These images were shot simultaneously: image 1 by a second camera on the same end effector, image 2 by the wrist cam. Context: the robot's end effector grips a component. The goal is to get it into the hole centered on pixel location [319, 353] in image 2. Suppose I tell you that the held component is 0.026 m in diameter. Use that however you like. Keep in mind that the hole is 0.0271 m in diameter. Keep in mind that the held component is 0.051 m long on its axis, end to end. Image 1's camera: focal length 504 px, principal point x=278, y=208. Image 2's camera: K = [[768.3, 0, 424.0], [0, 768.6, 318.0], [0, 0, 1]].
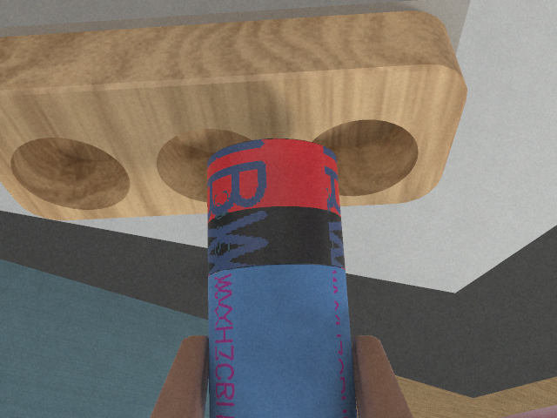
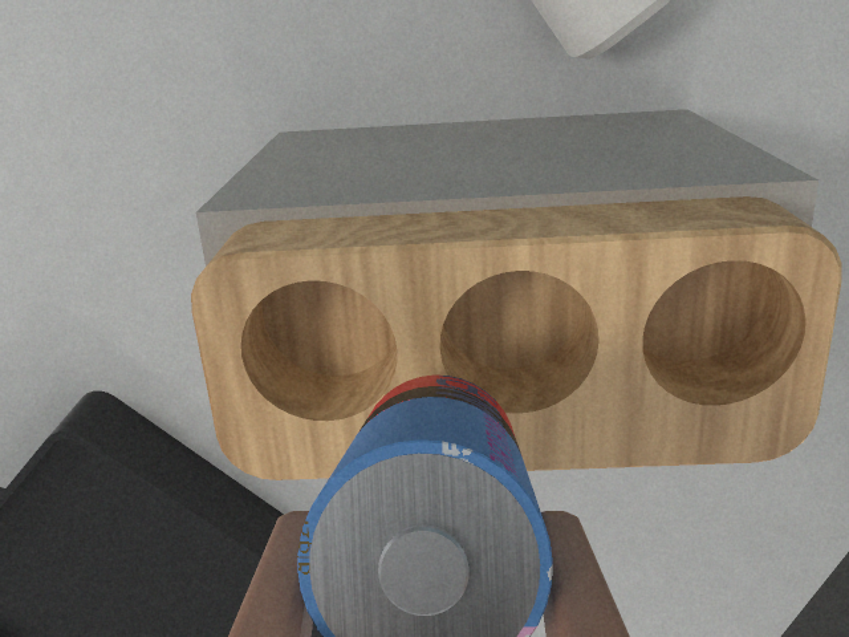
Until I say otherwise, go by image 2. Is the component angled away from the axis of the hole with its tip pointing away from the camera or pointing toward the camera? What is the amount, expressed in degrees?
away, 20.1°
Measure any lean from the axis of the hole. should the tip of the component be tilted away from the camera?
no
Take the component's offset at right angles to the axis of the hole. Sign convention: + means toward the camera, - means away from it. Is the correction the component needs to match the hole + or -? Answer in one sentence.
The correction is +.
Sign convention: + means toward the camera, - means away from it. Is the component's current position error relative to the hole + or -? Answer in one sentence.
The error is -.
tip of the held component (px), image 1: x=271, y=162
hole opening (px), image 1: x=359, y=161
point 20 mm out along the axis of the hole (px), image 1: x=370, y=232
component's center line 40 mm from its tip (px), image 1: x=281, y=370
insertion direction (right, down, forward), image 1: [-0.02, -0.81, 0.58]
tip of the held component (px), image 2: x=438, y=452
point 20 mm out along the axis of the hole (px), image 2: x=299, y=413
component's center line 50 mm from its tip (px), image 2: x=424, y=567
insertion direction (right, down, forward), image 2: [0.02, -0.41, 0.91]
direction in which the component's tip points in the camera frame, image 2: [0.05, -0.06, 1.00]
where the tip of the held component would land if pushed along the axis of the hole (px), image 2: x=438, y=417
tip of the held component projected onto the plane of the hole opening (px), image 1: x=271, y=124
